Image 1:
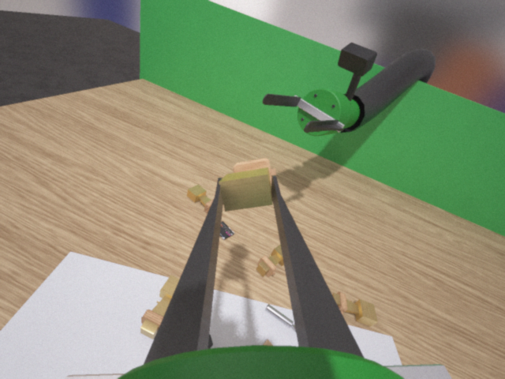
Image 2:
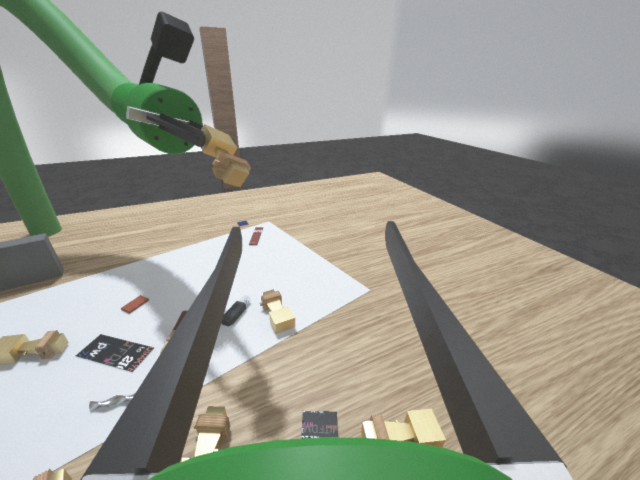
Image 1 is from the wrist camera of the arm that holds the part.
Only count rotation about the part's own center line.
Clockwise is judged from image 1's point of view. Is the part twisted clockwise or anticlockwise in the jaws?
Anticlockwise
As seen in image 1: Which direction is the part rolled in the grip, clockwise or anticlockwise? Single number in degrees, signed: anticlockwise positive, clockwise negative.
8
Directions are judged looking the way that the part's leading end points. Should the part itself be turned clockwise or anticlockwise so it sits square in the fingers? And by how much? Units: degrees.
8° clockwise
